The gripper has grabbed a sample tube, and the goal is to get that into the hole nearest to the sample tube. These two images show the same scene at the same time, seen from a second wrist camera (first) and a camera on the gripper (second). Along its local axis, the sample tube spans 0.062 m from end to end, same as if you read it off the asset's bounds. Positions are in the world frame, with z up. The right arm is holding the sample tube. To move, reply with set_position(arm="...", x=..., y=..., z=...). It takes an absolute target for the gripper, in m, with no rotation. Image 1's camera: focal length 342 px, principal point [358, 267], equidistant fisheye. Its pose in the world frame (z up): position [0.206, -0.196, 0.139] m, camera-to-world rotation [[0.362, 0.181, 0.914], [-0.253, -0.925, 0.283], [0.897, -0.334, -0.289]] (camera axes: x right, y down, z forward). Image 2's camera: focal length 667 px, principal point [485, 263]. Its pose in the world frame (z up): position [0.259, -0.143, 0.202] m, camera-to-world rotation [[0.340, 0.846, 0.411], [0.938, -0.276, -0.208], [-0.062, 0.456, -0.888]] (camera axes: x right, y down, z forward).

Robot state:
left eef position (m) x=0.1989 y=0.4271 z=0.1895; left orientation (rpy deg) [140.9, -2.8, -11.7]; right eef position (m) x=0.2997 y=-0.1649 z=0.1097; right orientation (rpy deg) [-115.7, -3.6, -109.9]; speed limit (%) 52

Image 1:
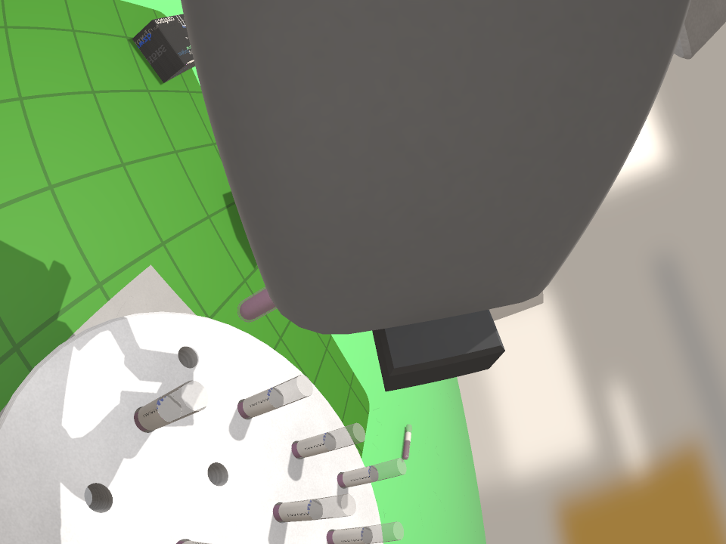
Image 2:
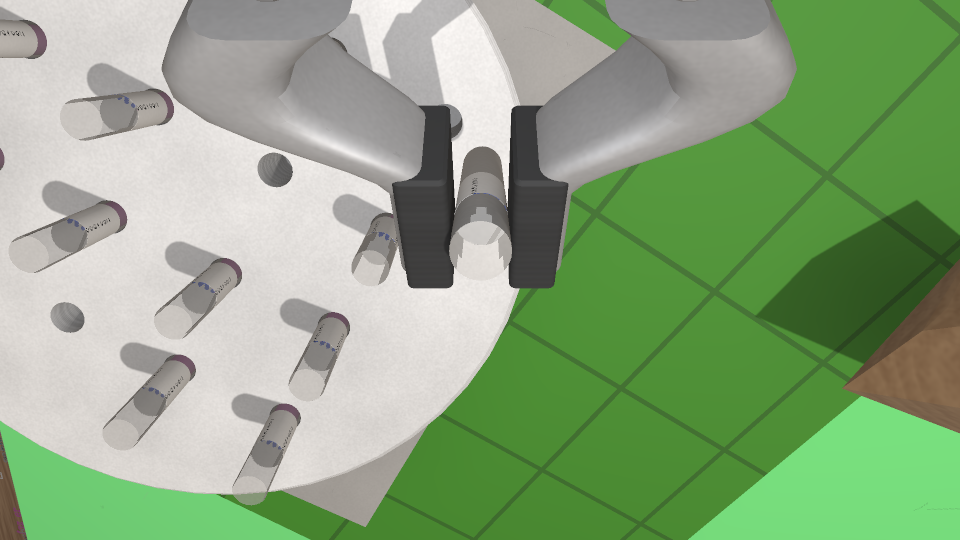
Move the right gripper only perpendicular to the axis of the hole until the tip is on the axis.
set_position(arm="right", x=0.2911, y=-0.1710, z=0.1095)
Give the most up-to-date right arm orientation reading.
[-115.7, -3.6, -109.9]
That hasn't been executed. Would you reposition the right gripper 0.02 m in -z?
set_position(arm="right", x=0.2997, y=-0.1649, z=0.0897)
